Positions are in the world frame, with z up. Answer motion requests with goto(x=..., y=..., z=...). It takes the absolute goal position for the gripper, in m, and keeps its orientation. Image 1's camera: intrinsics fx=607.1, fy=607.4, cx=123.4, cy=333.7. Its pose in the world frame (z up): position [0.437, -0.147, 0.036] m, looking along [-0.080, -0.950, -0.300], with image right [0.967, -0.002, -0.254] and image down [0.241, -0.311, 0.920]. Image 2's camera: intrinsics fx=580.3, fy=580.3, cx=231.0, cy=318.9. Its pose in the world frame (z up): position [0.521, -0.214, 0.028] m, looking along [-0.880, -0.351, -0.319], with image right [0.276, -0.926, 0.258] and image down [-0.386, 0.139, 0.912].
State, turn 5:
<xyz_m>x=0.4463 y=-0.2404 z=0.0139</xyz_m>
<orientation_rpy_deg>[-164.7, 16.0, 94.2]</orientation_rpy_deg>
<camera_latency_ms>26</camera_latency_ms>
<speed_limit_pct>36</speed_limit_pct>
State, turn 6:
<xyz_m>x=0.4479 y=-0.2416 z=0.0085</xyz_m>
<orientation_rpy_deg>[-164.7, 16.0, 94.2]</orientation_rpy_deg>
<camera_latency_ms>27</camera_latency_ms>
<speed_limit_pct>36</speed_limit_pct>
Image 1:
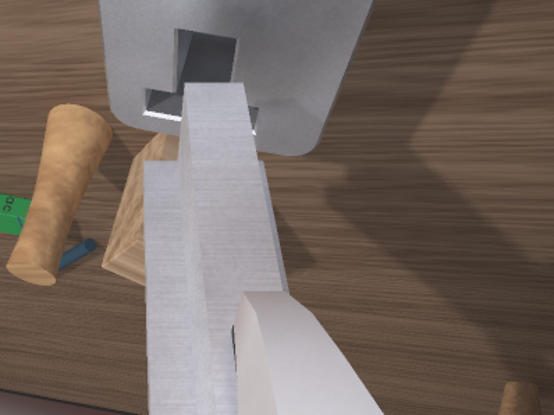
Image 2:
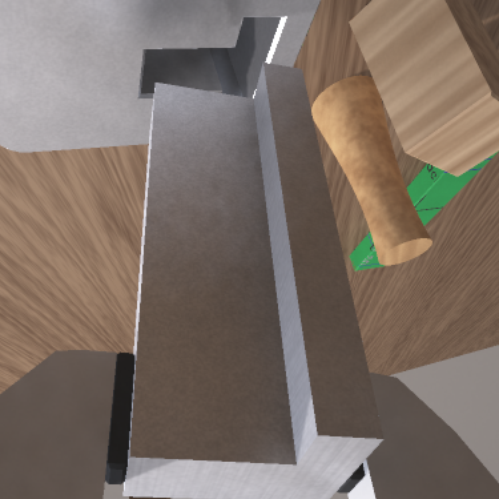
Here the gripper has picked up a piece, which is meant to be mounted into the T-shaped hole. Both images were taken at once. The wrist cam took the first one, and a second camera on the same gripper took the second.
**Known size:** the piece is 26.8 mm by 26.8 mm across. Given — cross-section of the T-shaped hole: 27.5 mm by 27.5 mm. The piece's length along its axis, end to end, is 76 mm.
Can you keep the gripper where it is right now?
goto(x=0.4479, y=-0.2416, z=0.0085)
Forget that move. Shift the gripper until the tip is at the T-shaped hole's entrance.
goto(x=0.4438, y=-0.2440, z=-0.0077)
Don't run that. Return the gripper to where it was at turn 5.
goto(x=0.4463, y=-0.2404, z=0.0139)
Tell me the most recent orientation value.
[-164.7, 16.0, 94.2]
